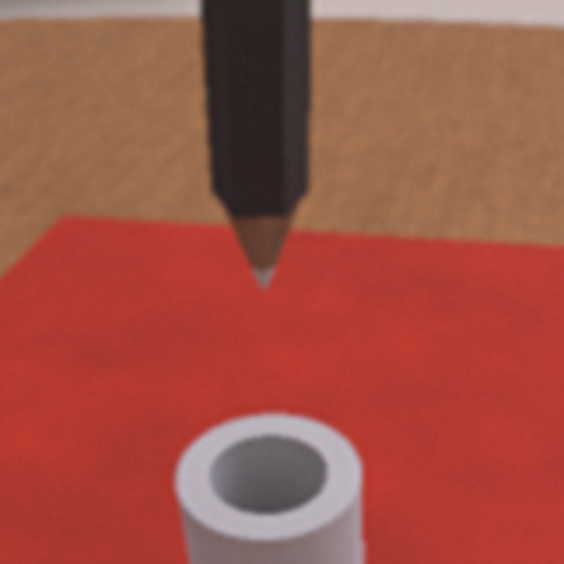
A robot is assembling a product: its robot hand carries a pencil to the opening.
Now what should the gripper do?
Swing the pencil's rear end 10° away from the camera, pivoting on its leading end. Shift the pencil 5.0 mm toward the camera. Then slide it straight in.
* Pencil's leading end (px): [263, 283]
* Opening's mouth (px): [268, 473]
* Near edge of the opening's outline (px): [271, 514]
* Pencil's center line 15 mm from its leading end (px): [259, 157]
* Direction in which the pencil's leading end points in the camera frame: [-0.04, 0.79, 0.61]
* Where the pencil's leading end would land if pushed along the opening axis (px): [275, 442]
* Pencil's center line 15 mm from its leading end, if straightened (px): [255, 143]
